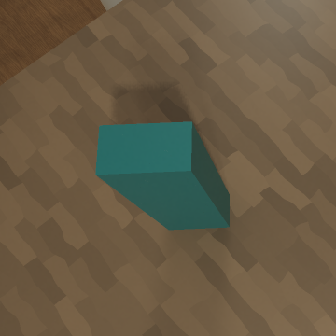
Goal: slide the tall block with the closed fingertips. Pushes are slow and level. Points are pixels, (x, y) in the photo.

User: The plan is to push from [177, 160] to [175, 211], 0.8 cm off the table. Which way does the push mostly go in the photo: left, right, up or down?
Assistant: down

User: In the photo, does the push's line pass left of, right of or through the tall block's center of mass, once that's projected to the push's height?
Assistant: Left of it

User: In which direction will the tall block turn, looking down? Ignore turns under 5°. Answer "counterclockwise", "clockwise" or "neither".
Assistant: counterclockwise
